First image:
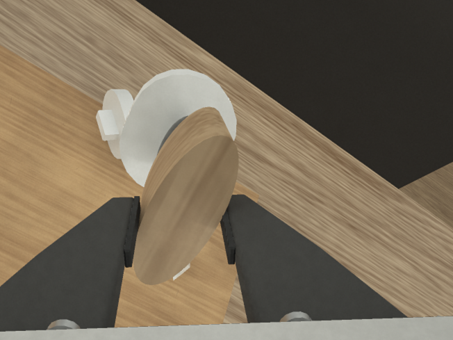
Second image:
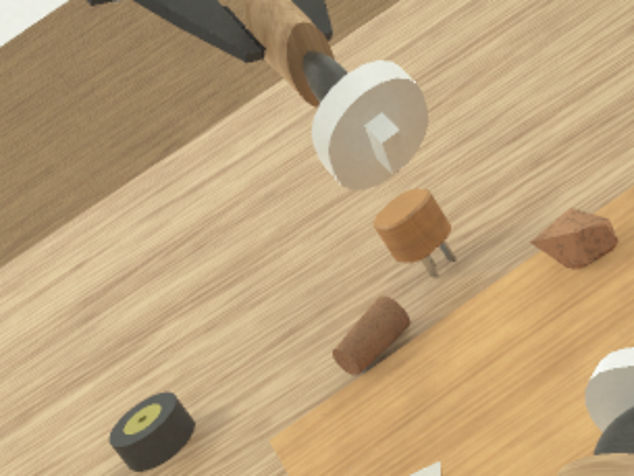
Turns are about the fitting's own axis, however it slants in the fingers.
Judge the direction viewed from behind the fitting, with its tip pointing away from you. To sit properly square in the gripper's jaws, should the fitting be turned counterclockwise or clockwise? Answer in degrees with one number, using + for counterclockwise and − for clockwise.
27.1

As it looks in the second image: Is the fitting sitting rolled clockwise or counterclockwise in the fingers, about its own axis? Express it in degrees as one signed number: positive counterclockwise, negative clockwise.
27.1
